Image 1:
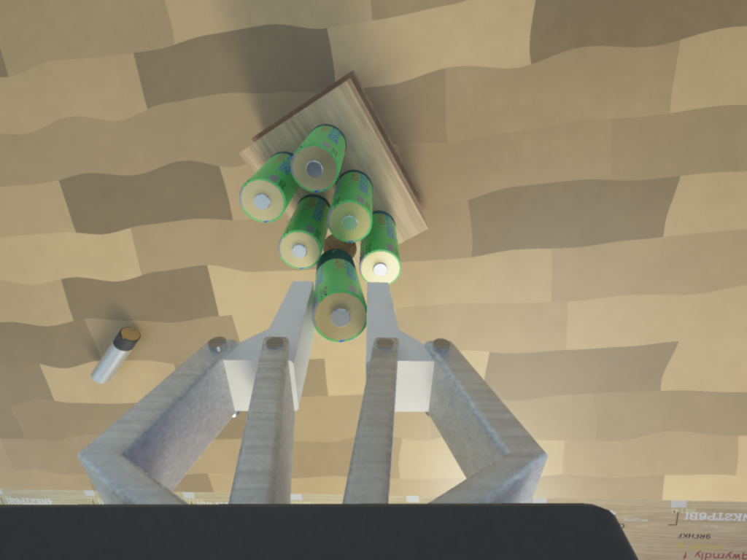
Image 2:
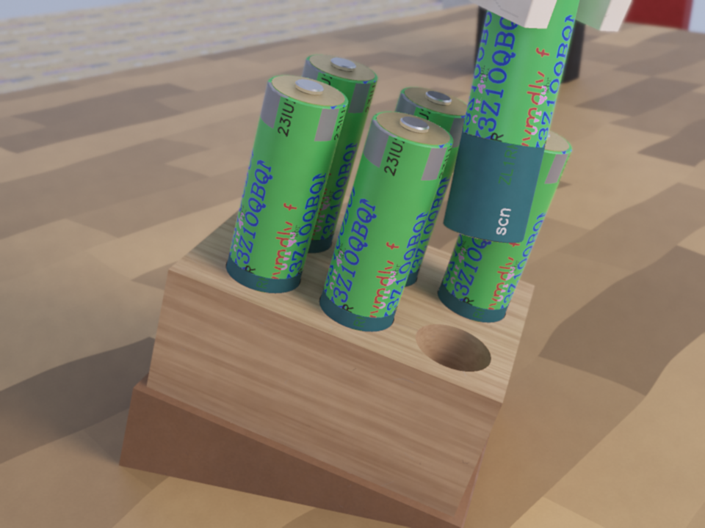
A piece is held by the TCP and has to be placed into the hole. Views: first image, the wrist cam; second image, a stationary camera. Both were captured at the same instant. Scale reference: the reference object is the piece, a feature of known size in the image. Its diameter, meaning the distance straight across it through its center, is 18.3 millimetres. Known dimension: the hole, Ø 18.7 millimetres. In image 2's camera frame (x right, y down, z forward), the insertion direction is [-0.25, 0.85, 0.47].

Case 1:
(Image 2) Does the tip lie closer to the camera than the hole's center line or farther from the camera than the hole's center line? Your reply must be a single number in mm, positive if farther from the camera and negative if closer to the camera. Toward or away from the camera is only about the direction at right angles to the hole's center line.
2

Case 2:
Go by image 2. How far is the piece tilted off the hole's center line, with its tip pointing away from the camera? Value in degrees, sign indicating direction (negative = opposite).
-13

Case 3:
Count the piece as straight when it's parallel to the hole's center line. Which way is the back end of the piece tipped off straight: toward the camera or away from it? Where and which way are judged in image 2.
The back end is tipped away from the camera.

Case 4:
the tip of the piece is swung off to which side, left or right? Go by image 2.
right

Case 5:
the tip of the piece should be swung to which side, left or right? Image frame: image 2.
left

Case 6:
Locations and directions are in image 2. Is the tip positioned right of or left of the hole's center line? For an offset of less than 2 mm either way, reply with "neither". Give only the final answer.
left
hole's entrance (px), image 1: (339, 248)
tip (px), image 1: (335, 267)
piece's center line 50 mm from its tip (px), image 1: (339, 301)
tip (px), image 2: (482, 232)
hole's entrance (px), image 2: (453, 347)
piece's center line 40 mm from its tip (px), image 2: (522, 52)
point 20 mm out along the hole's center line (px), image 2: (480, 276)
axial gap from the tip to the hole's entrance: 29 mm
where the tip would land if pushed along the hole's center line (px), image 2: (443, 338)
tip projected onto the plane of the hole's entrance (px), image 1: (340, 242)

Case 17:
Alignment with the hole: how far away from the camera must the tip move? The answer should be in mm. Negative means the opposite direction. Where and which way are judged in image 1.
4

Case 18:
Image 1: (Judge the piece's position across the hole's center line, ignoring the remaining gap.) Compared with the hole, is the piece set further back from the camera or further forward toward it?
Further forward

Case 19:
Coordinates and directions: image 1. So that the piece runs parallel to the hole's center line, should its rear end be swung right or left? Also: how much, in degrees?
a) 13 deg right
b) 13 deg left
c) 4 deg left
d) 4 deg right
c

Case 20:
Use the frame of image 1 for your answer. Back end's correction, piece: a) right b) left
b
